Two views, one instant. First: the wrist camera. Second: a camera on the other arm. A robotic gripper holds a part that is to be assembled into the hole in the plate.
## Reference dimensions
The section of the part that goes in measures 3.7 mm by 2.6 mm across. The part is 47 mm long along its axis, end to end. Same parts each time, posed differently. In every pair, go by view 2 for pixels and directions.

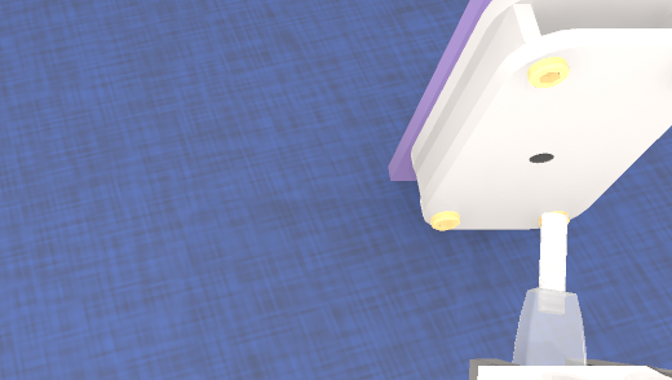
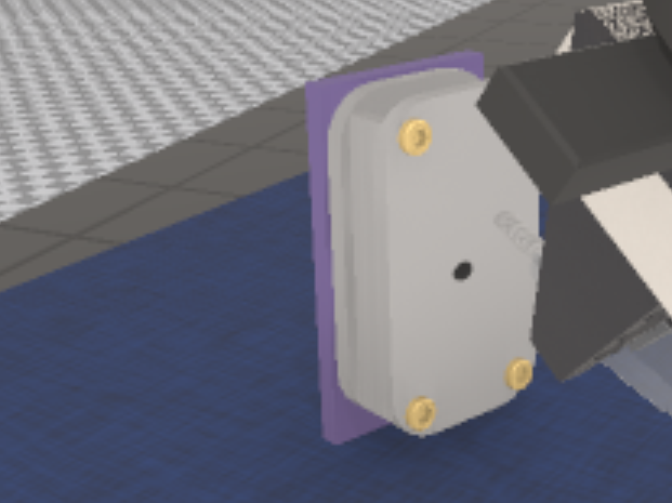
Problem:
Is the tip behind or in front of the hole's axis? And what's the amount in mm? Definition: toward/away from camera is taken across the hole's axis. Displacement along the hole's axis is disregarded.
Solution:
in front, 18.7 mm

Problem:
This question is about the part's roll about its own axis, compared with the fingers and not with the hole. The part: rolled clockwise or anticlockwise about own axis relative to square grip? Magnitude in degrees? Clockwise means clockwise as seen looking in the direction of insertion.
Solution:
anticlockwise, 1°

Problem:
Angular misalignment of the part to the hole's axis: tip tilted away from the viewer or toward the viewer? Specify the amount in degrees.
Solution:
away, 1°
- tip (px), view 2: [503, 218]
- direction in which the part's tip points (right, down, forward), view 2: [-0.50, -0.53, 0.68]

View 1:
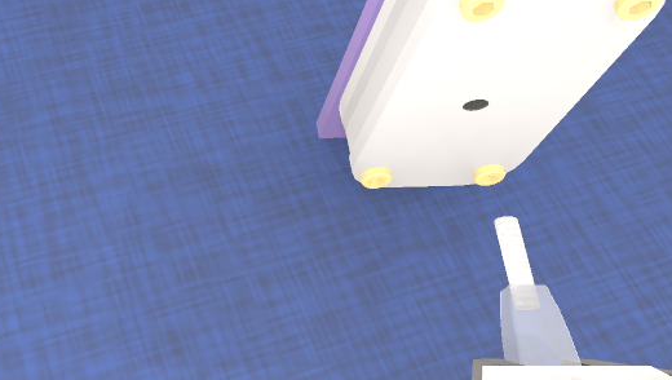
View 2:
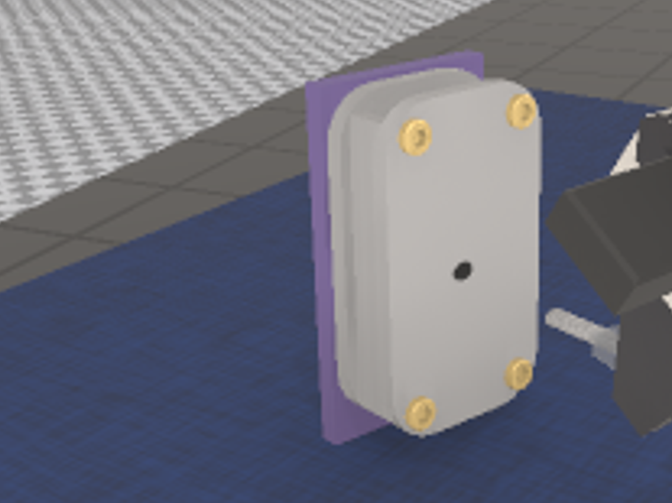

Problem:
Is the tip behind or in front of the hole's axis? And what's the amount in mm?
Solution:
behind, 0.8 mm

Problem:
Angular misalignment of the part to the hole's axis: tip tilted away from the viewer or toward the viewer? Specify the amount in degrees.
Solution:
away, 3°
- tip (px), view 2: [553, 316]
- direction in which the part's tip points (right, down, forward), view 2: [-0.60, -0.26, 0.75]
